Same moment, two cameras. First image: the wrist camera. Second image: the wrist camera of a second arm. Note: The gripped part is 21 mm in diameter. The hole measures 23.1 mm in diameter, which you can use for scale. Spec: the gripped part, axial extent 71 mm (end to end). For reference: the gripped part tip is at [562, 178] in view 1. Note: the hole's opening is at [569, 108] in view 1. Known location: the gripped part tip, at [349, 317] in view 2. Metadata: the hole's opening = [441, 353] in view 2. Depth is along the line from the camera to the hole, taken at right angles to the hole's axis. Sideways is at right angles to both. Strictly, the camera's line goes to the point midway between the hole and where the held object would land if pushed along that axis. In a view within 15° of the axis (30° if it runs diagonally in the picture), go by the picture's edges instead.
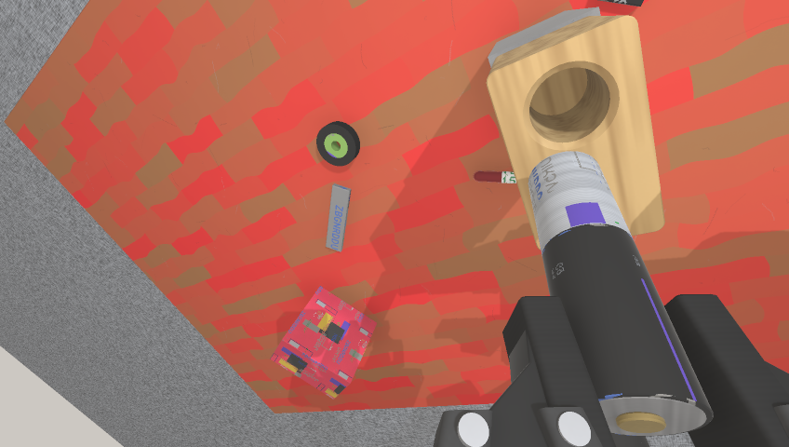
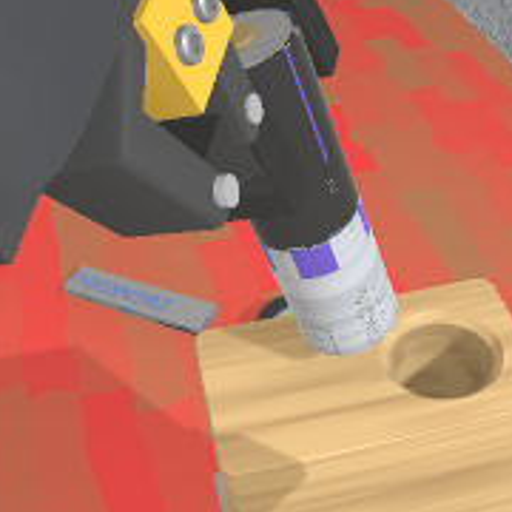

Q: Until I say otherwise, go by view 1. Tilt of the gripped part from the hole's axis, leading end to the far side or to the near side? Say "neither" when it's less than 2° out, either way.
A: near side
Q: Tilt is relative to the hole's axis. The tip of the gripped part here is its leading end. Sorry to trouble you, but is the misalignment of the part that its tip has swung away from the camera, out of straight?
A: No
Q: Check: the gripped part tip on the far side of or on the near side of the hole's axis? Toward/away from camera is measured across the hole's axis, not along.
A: far side
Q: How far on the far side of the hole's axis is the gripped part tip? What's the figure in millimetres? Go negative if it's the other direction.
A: +17.5
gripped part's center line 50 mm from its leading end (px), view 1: [606, 317]
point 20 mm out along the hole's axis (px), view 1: [579, 125]
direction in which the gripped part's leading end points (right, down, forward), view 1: [0.15, -0.70, 0.70]
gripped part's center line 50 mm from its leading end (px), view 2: [274, 134]
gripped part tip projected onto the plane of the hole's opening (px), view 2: [350, 349]
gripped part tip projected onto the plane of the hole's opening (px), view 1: [559, 167]
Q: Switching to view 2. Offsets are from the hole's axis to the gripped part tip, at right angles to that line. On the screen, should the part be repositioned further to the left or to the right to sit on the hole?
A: It should be repositioned further to the right.
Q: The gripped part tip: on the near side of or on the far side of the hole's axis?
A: far side
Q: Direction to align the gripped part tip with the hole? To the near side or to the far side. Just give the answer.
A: near side
